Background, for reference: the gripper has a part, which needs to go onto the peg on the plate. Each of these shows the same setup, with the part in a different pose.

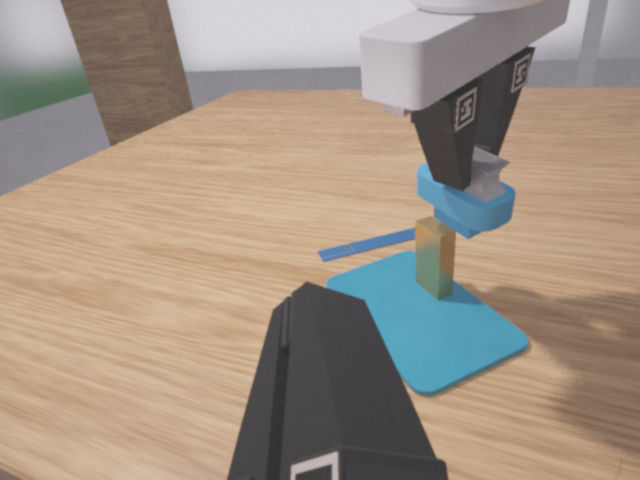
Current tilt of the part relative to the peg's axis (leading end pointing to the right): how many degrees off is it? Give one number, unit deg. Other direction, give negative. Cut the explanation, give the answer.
-1
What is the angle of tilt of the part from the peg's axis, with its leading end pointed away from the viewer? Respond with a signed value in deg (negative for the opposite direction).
8
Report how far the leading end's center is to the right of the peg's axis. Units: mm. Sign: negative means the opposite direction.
14.3
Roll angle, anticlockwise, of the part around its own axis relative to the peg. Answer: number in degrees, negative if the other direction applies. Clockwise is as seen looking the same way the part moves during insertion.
5
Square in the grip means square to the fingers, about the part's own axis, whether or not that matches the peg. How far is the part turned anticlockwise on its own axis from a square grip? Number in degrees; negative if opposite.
-14
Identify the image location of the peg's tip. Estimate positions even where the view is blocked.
(435, 225)
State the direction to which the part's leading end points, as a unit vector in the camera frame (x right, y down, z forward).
[0.12, 0.78, 0.61]
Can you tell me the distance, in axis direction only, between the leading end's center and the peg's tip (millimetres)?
8.0

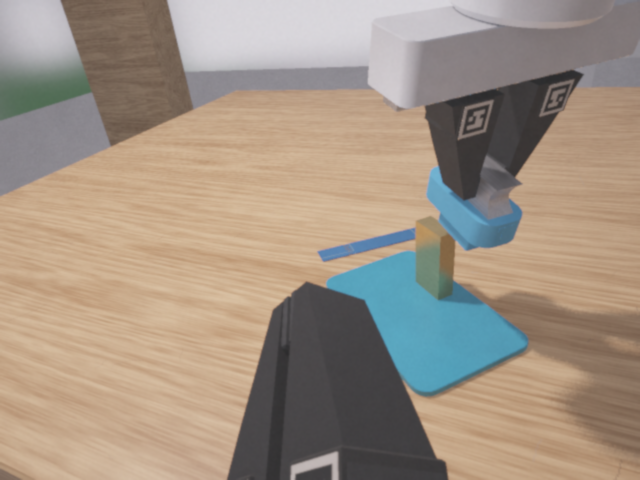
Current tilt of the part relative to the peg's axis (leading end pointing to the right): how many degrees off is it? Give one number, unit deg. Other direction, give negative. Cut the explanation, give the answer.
-8
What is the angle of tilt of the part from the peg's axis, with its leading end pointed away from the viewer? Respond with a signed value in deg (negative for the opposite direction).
10
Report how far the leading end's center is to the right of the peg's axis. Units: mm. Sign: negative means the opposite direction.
16.1
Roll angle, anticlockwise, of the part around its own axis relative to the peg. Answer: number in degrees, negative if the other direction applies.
-5
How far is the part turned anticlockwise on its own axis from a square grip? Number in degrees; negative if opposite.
-5
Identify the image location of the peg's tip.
(435, 225)
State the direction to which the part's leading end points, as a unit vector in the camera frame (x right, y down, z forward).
[0.01, 0.75, 0.66]
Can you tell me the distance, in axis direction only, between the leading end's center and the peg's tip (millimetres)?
5.2

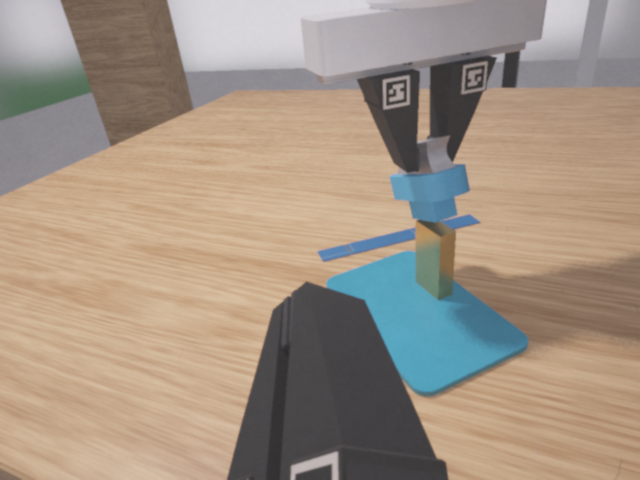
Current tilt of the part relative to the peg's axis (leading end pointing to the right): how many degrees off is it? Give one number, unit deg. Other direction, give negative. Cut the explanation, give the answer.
13
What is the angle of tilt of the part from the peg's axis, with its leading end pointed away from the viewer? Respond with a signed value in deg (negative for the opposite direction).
-16
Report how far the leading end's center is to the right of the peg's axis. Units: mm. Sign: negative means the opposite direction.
-0.9
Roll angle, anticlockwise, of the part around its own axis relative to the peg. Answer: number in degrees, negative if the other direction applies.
-5
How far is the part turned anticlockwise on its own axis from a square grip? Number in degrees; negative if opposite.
1
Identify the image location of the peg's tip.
(435, 225)
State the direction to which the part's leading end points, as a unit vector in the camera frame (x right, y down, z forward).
[0.25, 0.95, 0.19]
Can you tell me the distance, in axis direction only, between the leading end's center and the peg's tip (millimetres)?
6.5

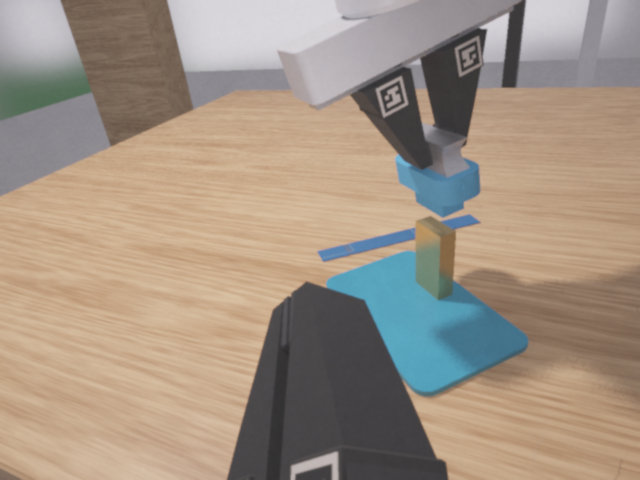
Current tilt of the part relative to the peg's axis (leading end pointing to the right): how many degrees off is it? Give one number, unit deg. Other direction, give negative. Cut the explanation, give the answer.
8
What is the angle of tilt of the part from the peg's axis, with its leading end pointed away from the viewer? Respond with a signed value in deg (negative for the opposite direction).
3
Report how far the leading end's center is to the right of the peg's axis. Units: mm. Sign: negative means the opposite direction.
2.0
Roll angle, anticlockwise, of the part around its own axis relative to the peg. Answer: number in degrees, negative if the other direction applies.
-3
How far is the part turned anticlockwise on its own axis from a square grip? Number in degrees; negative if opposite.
-1
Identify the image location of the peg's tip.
(435, 225)
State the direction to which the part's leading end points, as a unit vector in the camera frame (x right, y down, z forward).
[0.24, 0.83, 0.50]
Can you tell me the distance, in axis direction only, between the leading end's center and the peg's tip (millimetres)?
12.7

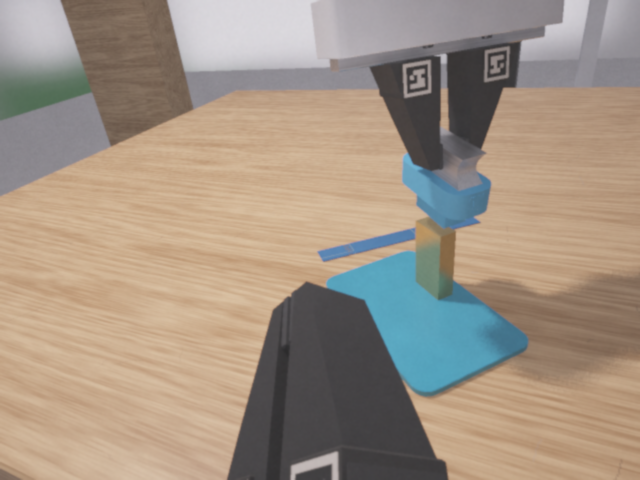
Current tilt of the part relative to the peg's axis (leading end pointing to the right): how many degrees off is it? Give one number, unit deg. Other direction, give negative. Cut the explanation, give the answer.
-3
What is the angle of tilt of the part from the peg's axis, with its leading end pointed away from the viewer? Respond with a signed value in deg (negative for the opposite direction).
6
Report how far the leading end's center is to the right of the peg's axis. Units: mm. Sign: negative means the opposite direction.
2.5
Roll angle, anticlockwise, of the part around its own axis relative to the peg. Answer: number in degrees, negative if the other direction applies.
-3
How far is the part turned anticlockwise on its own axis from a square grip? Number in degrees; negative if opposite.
0
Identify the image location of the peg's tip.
(435, 225)
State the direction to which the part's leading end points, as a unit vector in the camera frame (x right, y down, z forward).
[0.07, 0.80, 0.59]
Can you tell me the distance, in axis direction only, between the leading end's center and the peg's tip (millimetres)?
12.4
